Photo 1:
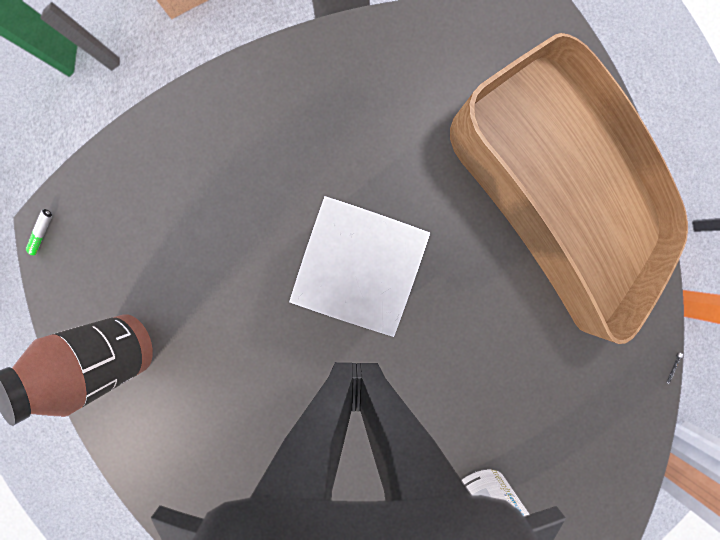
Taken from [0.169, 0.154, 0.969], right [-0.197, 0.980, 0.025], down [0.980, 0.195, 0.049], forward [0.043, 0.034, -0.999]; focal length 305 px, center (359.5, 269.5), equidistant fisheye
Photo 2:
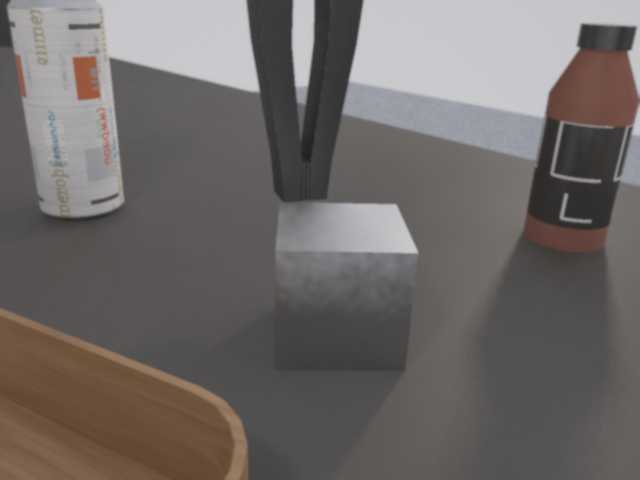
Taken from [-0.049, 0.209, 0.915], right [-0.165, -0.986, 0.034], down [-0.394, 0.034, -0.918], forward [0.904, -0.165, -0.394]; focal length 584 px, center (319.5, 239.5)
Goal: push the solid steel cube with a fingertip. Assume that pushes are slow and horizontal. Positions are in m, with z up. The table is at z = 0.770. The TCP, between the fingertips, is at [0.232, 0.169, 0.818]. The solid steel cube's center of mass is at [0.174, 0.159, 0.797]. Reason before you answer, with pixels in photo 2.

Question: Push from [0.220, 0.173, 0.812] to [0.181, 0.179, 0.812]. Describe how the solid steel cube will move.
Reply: Center of mass: [339, 282]
Path: [293, 214] to [293, 247]
Looking along the push, its line passes 0.021 m right of the center of mass.
Pushing on the right turns it counterclockwise.
Answer: It slides, and turns counterclockwise by about 30° (seen from above).
